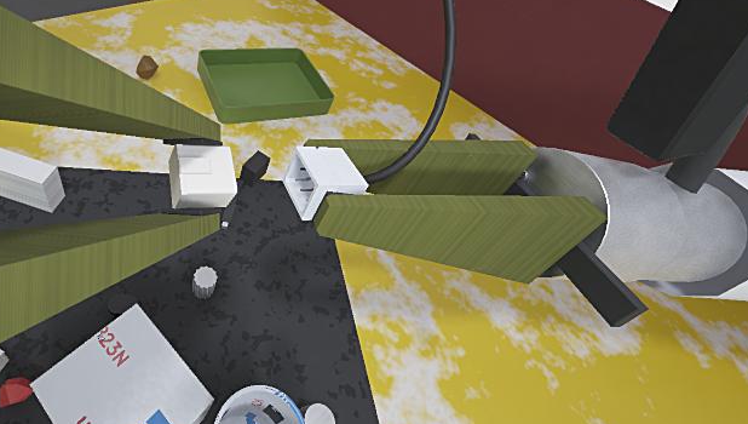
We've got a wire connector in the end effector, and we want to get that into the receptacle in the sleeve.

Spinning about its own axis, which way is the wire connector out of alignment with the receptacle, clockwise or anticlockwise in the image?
It's out clockwise.
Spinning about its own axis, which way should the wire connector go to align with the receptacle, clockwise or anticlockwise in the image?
It should go anticlockwise.
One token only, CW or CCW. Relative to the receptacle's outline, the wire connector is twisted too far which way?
CW
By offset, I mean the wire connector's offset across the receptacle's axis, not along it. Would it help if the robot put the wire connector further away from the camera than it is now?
No
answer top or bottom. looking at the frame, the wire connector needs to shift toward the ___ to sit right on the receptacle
bottom
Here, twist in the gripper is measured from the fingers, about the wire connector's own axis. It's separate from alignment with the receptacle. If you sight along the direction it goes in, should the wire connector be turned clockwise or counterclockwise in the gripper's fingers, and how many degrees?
Clockwise, 27 degrees
